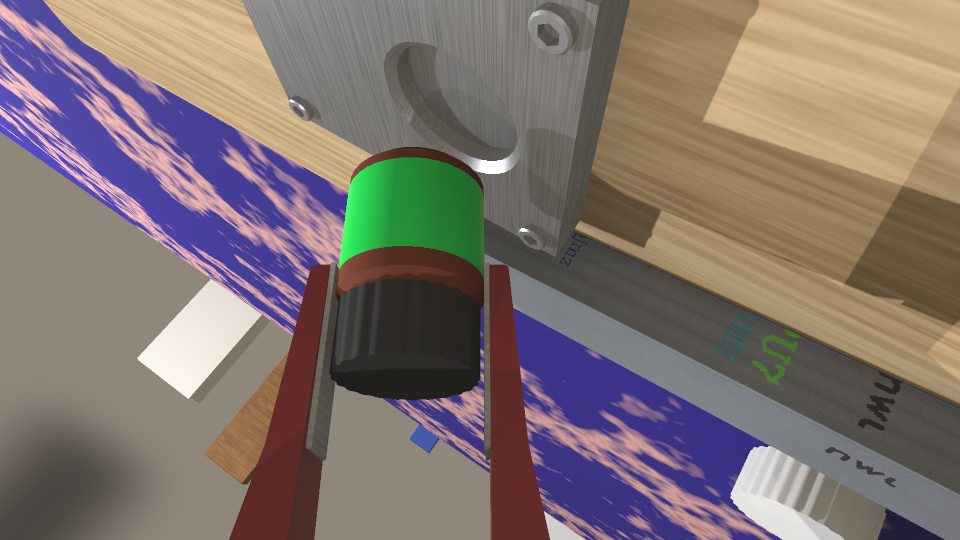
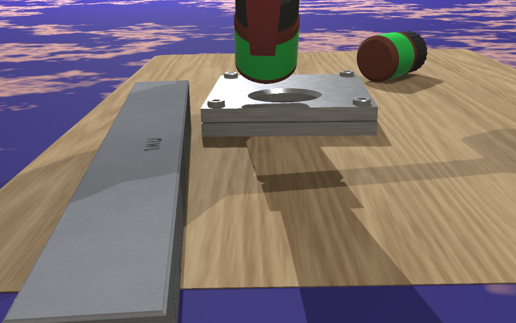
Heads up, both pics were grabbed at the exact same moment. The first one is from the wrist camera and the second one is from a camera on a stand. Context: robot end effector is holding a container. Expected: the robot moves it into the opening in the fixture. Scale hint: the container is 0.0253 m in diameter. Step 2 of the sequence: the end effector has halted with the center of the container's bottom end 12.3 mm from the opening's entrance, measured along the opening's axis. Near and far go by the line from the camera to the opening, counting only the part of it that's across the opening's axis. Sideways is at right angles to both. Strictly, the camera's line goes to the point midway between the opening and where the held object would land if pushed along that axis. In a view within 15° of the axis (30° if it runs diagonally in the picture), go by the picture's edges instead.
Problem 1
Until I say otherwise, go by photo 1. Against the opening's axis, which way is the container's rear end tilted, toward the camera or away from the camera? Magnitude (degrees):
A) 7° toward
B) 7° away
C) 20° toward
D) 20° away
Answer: C
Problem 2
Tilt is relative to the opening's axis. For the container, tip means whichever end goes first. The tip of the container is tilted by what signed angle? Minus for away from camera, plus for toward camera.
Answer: -20°
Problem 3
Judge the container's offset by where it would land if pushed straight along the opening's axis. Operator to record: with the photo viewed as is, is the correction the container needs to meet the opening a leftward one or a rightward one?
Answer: Leftward
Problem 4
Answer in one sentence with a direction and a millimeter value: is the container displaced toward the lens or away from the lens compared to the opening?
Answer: It is displaced 7 mm away from the lens.
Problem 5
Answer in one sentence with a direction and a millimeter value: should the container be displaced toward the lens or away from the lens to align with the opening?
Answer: It should be displaced 7 mm toward the lens.
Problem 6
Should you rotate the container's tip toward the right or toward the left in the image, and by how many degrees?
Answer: Toward the right, 28°
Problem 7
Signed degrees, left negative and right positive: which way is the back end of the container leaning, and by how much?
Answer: +28°
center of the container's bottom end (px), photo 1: (418, 183)
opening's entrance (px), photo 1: (450, 113)
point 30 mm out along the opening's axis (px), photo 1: (349, 231)
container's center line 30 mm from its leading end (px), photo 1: (409, 327)
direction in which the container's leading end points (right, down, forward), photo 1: [0.00, -0.88, 0.48]
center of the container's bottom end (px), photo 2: (265, 65)
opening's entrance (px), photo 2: (284, 94)
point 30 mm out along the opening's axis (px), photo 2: (284, 21)
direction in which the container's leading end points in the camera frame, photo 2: [-0.01, 0.63, 0.77]
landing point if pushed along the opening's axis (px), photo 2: (266, 95)
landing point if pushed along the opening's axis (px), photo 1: (454, 139)
